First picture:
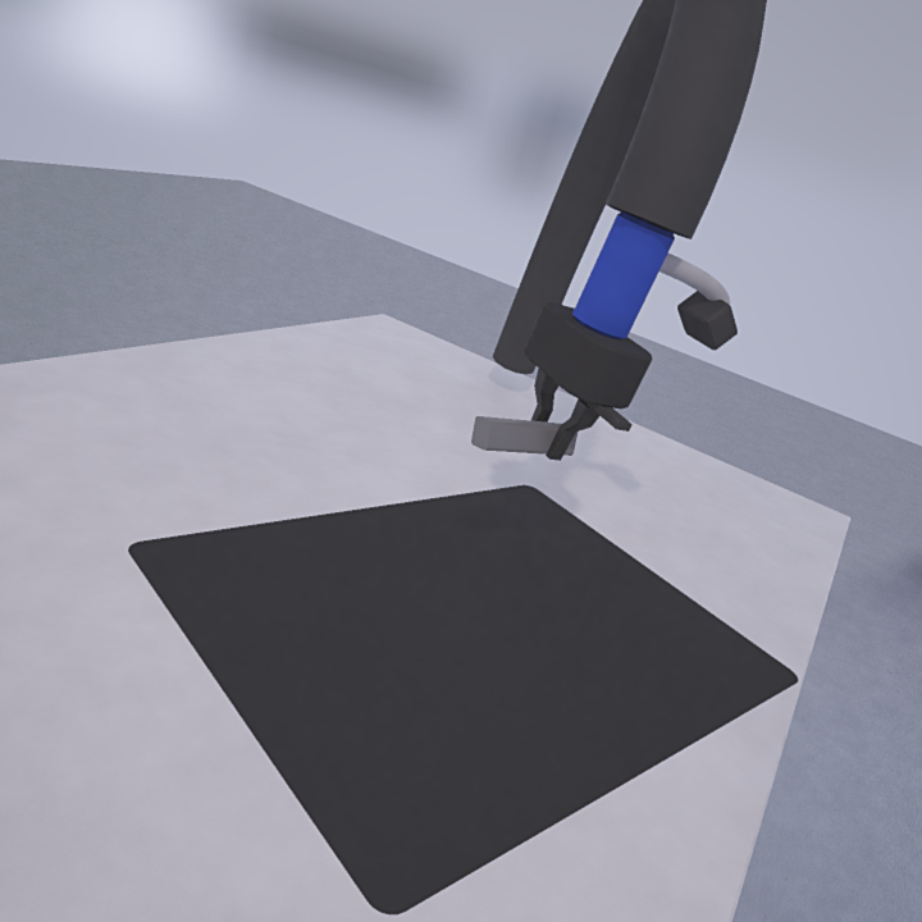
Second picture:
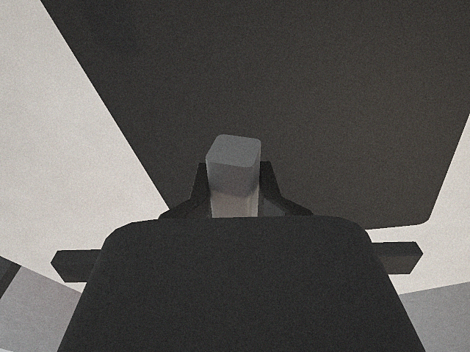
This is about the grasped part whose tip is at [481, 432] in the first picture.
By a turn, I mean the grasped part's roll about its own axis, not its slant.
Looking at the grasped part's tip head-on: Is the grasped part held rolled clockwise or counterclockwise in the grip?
Counterclockwise
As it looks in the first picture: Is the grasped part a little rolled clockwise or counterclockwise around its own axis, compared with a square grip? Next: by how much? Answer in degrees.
16° counterclockwise
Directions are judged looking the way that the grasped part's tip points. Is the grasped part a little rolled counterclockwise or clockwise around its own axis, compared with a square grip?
Clockwise
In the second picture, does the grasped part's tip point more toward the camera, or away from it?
Away
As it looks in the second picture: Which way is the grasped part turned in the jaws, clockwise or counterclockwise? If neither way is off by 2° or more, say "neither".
Clockwise
